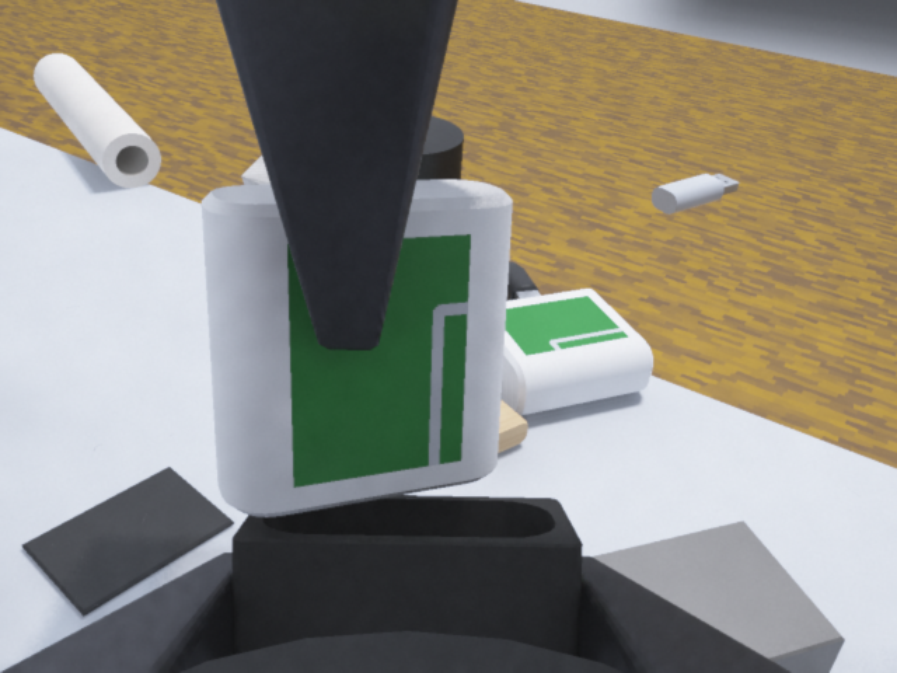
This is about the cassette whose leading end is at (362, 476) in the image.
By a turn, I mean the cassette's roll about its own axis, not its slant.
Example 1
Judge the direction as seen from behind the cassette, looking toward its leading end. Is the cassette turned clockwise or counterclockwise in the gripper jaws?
counterclockwise

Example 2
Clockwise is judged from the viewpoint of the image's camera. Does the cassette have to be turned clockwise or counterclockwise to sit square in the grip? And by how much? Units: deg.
clockwise, 22°

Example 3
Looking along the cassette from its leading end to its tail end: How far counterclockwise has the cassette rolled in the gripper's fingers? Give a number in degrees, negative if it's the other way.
-22

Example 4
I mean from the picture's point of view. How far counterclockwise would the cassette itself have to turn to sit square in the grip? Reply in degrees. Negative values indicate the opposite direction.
-22
